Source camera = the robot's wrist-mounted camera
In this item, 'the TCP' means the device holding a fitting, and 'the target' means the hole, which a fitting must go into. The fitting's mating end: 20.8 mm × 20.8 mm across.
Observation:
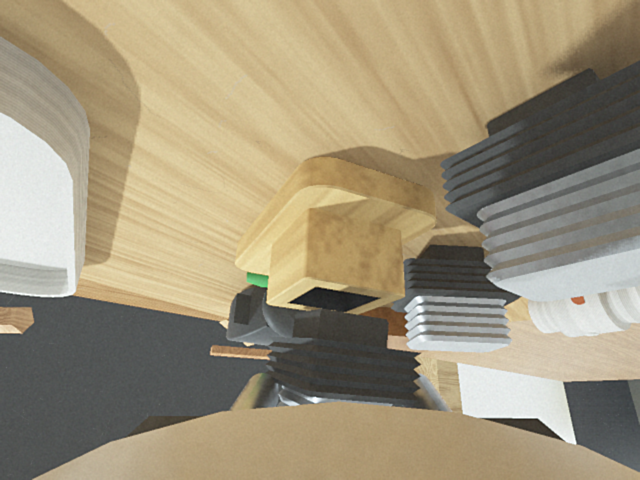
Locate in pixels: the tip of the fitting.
(339, 315)
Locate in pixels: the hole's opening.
(332, 300)
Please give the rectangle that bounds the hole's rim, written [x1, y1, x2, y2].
[286, 286, 382, 312]
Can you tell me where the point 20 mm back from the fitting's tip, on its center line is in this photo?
(332, 387)
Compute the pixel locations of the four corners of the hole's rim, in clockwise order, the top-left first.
(286, 303), (315, 286), (382, 297), (345, 312)
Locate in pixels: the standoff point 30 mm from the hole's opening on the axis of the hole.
(330, 411)
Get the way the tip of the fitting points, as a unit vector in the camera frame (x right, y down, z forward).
[0.12, -0.95, 0.30]
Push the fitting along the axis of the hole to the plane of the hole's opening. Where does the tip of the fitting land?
(340, 301)
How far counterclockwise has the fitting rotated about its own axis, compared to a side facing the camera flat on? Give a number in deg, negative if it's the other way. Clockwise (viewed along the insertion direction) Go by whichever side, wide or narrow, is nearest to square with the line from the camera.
-24
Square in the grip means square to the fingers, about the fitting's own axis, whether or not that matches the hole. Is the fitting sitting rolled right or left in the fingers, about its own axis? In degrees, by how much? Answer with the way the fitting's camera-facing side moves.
right, 25°
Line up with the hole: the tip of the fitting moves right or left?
left
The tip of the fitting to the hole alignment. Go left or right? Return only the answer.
left
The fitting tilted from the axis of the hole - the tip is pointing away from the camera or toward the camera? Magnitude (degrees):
toward, 8°
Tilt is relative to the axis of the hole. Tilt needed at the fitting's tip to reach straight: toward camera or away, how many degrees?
Away, 8°
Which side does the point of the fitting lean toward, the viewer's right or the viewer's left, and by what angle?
The viewer's right, 5°
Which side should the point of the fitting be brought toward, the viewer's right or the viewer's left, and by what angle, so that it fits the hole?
The viewer's left, 5°
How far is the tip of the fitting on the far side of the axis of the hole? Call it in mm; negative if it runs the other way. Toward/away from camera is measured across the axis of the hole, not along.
+0.9
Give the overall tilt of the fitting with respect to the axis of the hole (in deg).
9°
